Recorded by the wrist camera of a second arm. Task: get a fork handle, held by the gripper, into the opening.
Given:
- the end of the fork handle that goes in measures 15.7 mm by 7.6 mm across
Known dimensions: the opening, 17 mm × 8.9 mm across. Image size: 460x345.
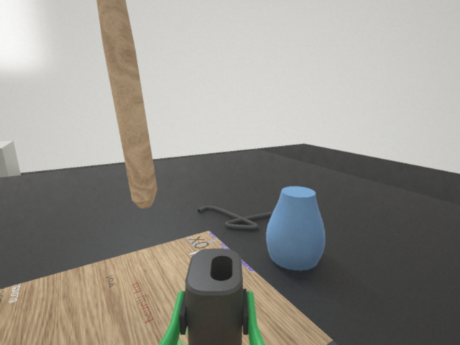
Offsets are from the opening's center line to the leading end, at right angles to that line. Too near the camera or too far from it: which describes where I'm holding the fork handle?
Too far from it.

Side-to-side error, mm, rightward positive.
-28.2 mm

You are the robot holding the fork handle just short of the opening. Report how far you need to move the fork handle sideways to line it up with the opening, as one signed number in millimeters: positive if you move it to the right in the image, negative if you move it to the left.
+28.2 mm

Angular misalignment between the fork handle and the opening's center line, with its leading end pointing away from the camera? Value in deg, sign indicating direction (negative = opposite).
1

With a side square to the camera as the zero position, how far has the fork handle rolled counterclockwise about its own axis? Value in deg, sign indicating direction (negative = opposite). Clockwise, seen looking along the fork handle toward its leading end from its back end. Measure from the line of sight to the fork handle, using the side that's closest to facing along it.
-16
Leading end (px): [146, 203]
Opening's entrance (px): [221, 267]
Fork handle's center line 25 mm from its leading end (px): [136, 140]
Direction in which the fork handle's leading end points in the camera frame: [0.07, 0.95, 0.30]
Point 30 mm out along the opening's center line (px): [221, 198]
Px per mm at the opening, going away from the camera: 1.5
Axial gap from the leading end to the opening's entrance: 26.7 mm
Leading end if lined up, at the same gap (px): [221, 206]
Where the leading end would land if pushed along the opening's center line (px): [152, 262]
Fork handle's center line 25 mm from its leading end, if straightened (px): [141, 139]
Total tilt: 4°
